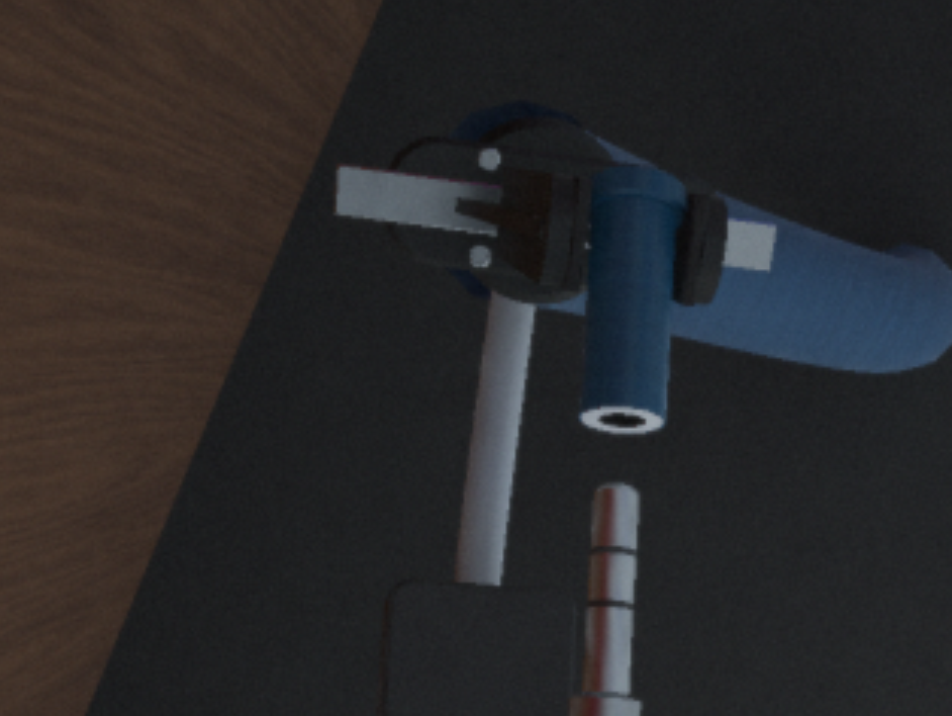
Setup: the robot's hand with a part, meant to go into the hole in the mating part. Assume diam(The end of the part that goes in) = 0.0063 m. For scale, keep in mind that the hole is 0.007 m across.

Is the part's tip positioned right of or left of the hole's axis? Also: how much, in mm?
left, 0.2 mm
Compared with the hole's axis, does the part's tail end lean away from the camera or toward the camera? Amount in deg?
away, 1°
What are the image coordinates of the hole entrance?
[622, 420]
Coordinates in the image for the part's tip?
[616, 487]
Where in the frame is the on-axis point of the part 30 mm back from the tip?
[604, 700]
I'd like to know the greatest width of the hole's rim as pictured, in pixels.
49 px
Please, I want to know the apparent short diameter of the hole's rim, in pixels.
15 px
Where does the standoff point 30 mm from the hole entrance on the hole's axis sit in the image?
[610, 627]
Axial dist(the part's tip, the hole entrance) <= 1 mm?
no
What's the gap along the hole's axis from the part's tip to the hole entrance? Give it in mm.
10.3 mm
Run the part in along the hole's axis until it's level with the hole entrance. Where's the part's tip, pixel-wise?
[620, 417]
